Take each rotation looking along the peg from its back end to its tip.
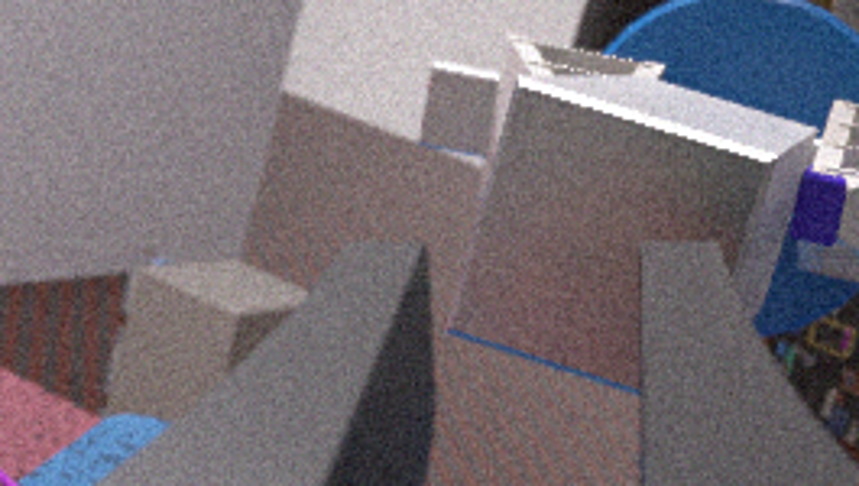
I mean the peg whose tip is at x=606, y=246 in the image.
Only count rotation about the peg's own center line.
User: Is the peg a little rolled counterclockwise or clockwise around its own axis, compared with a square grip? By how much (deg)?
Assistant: 5.6° counterclockwise
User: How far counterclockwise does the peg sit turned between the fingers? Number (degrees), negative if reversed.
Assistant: 5.6
